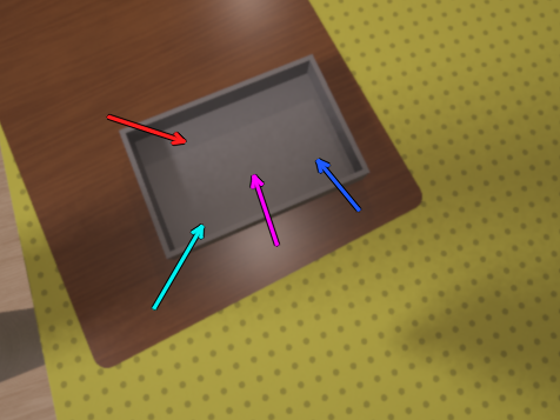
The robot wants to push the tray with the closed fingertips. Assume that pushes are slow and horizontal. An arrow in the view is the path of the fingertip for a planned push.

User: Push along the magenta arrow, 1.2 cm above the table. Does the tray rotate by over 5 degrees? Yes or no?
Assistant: No
